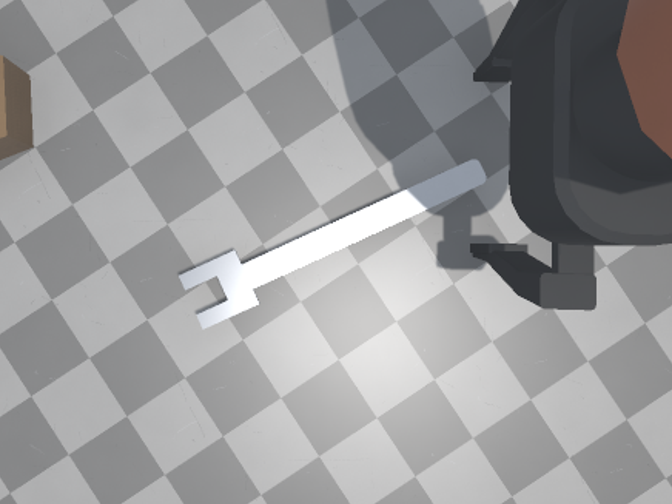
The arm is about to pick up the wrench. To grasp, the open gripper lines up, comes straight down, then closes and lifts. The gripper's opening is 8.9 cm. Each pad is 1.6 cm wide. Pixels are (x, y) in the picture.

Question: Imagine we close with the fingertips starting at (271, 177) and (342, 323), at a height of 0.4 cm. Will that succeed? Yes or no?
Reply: Yes
